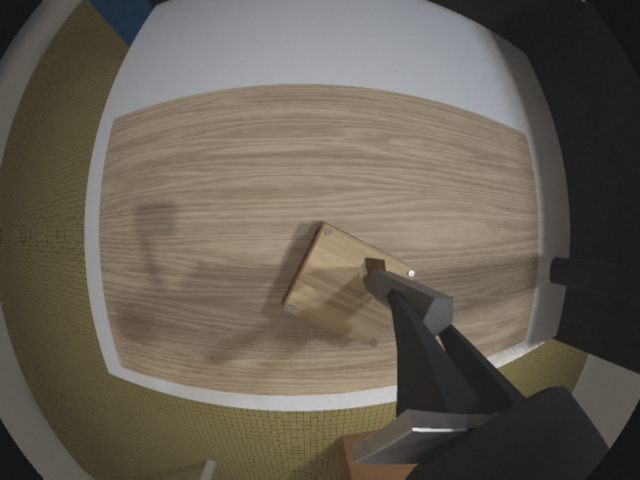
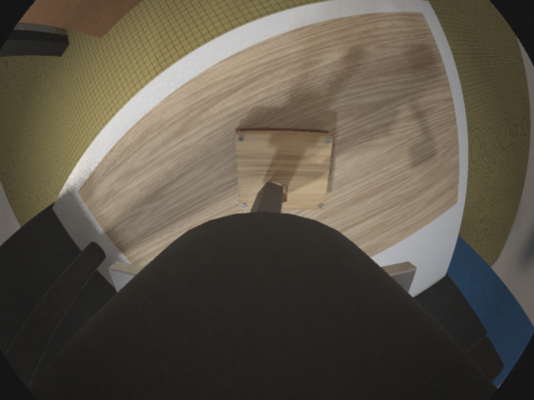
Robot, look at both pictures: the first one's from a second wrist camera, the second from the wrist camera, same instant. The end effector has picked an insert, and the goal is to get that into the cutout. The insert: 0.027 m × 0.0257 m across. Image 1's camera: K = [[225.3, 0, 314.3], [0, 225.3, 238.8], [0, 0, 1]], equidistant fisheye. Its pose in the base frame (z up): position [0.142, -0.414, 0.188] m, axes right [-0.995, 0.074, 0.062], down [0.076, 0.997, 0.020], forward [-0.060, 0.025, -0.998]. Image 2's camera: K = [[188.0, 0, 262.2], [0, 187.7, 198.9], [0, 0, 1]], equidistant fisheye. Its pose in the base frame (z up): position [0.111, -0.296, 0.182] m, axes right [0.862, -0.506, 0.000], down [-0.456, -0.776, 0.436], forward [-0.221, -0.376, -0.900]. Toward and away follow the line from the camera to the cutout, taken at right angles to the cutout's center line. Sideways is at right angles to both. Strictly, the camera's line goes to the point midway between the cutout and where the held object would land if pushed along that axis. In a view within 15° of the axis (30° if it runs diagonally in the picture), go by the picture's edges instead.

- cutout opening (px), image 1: (372, 272)
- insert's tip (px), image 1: (379, 283)
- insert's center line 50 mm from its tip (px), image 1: (412, 302)
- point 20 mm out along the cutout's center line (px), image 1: (380, 276)
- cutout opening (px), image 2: (275, 193)
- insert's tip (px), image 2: (271, 193)
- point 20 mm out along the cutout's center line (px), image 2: (277, 202)
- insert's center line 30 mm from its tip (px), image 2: (268, 207)
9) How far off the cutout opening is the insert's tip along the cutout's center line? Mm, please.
Hard to tell at this size: about 0 to 21 mm. A closer look would help.
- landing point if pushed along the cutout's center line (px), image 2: (271, 188)
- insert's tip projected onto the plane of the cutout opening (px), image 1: (374, 280)
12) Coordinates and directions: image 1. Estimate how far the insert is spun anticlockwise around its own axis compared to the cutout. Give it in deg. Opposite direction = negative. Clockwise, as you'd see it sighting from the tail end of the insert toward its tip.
0
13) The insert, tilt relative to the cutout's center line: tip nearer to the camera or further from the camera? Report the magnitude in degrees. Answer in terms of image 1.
nearer, 8°
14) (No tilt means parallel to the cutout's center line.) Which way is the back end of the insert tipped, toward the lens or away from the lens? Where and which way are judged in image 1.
Away from the lens
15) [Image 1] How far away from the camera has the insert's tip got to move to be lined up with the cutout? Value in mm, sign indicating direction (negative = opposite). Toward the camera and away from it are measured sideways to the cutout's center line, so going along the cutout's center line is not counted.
-5.5
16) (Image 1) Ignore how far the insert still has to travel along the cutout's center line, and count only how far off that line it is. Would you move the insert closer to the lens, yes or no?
Yes
